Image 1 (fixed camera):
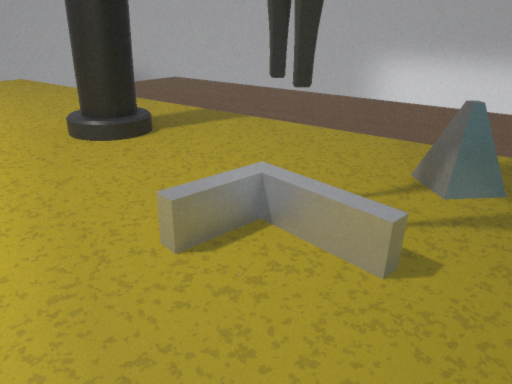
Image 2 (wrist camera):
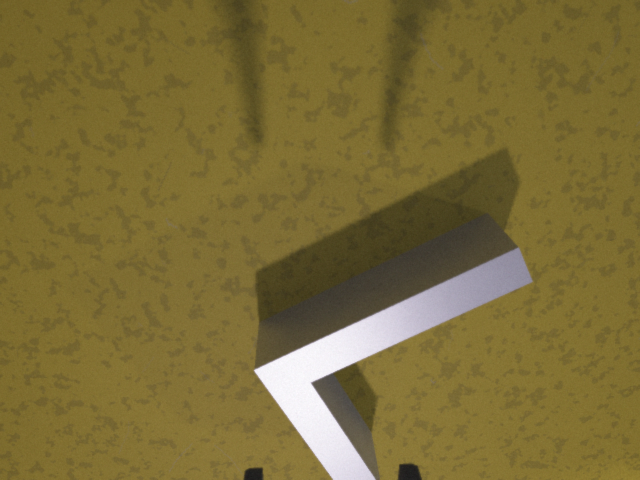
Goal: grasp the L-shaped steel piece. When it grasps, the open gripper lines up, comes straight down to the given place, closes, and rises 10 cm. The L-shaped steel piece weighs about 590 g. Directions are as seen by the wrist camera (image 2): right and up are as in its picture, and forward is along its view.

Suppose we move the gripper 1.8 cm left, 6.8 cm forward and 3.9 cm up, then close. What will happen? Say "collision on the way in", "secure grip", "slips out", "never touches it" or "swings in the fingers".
collision on the way in

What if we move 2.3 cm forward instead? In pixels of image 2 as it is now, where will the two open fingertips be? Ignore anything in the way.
(271, 443) and (387, 440)

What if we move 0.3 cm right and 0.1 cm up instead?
(275, 473) and (409, 470)
